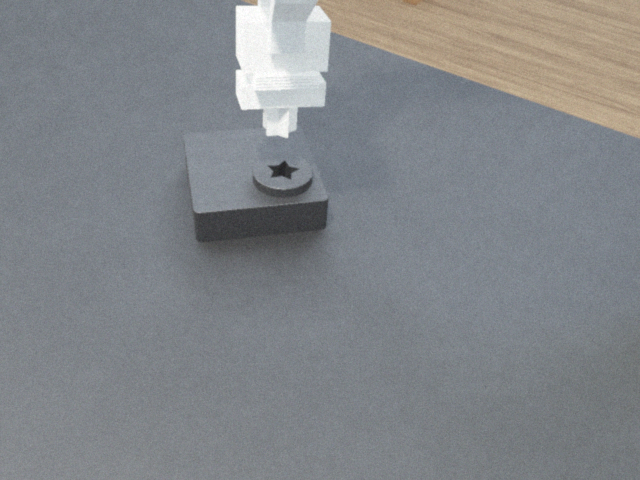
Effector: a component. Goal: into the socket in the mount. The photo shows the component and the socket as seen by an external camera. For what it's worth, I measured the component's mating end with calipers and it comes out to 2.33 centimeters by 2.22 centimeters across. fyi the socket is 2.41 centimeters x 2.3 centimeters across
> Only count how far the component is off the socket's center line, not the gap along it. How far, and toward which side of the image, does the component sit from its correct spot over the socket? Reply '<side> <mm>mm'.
left 3mm
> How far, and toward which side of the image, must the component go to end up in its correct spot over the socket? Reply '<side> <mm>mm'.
right 3mm
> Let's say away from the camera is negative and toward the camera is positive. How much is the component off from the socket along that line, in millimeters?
-5 mm
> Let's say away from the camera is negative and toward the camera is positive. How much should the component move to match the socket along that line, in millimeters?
+5 mm
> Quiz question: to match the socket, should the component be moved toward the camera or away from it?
Toward it
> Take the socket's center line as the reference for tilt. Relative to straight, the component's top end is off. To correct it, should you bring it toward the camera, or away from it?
toward
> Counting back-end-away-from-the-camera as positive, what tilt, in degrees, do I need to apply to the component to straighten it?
-7 degrees
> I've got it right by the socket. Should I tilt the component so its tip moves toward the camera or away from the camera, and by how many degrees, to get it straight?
Tip away from the camera, 7°
